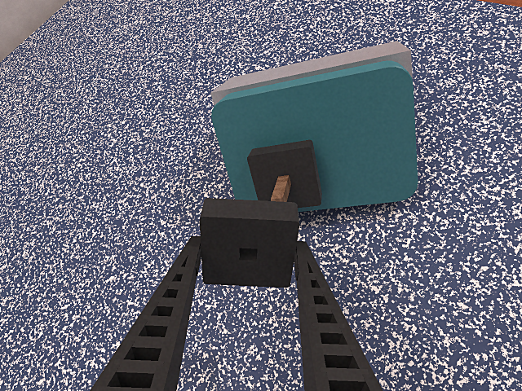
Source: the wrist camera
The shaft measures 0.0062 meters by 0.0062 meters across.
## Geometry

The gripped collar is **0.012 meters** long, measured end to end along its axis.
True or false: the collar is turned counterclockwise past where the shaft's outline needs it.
False
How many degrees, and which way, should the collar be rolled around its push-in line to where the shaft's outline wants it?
17° counterclockwise.
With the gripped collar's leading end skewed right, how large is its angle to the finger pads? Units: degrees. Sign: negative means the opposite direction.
0
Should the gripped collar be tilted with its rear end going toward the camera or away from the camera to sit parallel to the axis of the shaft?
Toward
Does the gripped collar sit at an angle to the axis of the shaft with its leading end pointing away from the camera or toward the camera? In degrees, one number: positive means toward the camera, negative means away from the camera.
4
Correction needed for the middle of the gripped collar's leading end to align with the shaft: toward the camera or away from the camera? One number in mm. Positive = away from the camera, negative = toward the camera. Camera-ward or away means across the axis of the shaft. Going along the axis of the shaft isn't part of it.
2.4
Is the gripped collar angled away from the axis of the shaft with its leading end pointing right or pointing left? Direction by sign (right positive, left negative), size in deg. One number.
-12
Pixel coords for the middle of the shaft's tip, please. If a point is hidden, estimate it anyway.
(277, 204)
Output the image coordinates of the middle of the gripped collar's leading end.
(249, 234)
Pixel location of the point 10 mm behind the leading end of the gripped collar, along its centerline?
(248, 251)
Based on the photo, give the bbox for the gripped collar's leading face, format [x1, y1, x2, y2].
[203, 197, 297, 267]
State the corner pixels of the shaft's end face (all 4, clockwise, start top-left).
(270, 199), (282, 198), (285, 208), (273, 209)
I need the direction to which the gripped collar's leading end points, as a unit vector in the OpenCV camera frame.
[0.01, -0.57, 0.82]
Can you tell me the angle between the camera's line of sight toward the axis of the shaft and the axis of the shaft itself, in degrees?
31 degrees
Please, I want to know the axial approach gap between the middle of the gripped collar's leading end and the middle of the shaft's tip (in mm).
34.9 mm
